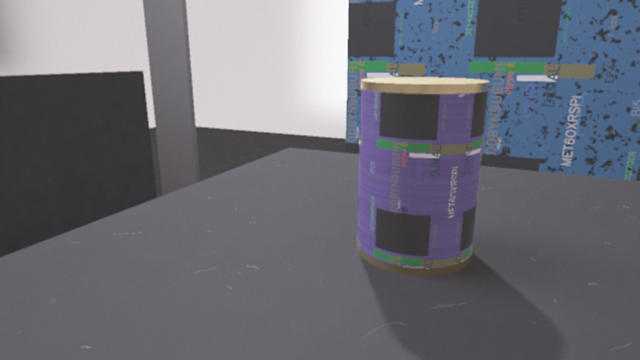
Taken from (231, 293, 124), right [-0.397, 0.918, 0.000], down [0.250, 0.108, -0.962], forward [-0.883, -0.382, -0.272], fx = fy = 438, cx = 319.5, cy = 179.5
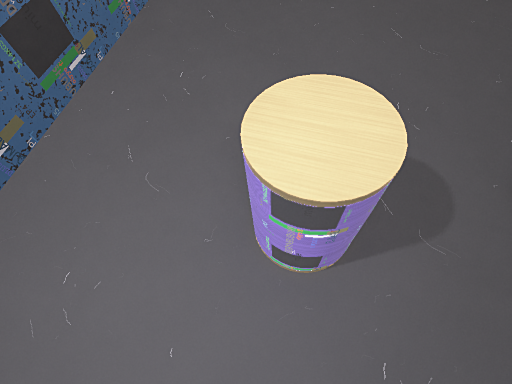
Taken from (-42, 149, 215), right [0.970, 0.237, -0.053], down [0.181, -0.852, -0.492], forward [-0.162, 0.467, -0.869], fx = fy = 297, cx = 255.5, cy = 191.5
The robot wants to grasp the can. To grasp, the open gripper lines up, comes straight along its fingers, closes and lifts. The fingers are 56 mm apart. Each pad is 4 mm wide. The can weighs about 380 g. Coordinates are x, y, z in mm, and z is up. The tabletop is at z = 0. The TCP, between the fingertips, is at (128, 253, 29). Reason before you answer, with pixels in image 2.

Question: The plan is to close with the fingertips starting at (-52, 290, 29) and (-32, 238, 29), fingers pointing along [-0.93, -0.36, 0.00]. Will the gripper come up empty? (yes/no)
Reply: Open fingertips: (298, 151) and (315, 216)
Their height above the table: 29 mm
Way in: a finger hits the can at (358, 211).
Answer: yes
